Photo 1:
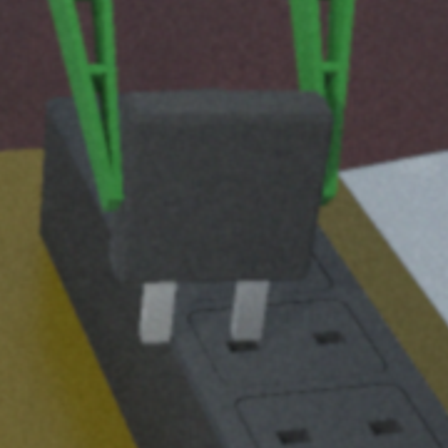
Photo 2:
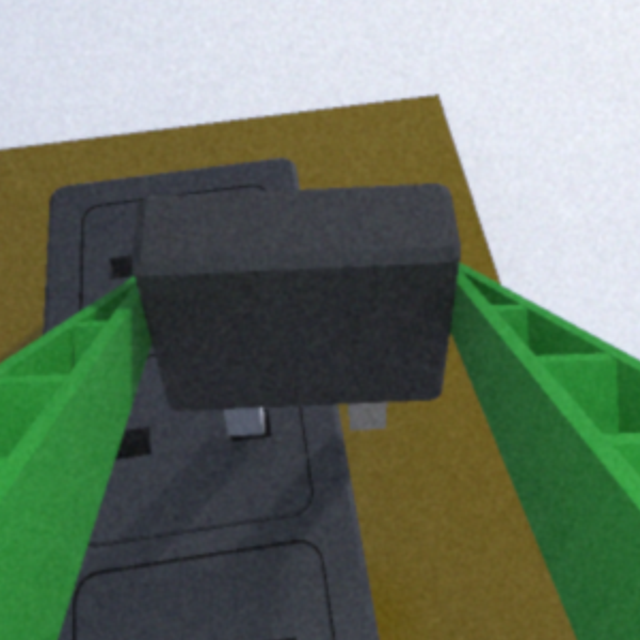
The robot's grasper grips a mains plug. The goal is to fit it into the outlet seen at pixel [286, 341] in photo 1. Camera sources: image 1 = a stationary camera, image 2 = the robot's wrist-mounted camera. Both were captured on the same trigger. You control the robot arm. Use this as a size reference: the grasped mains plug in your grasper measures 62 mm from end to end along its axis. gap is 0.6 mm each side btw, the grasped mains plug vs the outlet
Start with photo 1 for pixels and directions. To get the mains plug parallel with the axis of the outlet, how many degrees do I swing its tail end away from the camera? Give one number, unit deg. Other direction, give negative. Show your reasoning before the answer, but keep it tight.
Tip at (200, 337)
50 mm back along its center line: (223, 150)
If it were straight, that would be at (221, 149)
The difference has a component of 1.2 px toward the camera
At about 2.1 px/mm, that's 1.2 / 2.1 = 0.6 mm
Its tail end leans asin(0.6 / 50) = 1° that way, so its tip points away from the camera
Answer: 1

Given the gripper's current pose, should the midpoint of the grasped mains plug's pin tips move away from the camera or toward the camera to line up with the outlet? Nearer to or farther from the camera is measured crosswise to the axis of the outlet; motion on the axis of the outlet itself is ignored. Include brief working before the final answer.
Photo 1: tip at (200, 337), outlet at (286, 341)
Photo 2: tip at (306, 422), outlet at (190, 434)
Let g be the gap along the axis, d the offset away from photo 1's camera, and s the offset to the right in photo 1
s ≈ -20.4 mm
In photo 1 it looks -1.9 mm out along the axis: 0.84 g + 0.54 d + 0.01 s = -1.9
In photo 2 it looks -3.9 mm out along the axis: 0.41 g - 0.78 d + 0.48 s = -3.9
Solving: g = 2.1 mm, d = -6.4 mm
Answer: Away

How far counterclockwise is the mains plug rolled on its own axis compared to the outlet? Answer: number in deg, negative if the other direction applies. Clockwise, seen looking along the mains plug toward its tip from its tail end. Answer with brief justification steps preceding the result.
Across its tip, its midline runs from (141, 339) to (258, 336)
Matched to the outlet, that would run from (142, 342) to (256, 332)
So it's rolled about 6° clockwise
Answer: -6

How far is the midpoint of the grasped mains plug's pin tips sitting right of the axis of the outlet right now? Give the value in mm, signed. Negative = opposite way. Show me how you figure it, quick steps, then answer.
Tip at (200, 337), outlet at (286, 341)
Gap along the axis ≈ 2.1 mm
Pushed straight in, it lands at (199, 345)
Its miss has a component of 85.8 px left
Scale that way ≈ 4.21 px/mm
Offset = 85.8 / 4.21 = 20.4 mm
Answer: -20.4

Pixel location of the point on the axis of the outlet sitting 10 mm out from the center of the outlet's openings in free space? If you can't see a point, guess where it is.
(291, 306)

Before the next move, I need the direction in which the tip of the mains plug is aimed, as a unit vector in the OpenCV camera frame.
[-0.07, 0.81, 0.58]

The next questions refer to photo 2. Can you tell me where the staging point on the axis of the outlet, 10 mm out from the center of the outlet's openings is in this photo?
(184, 409)

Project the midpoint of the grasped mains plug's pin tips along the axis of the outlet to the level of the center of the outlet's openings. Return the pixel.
(306, 427)
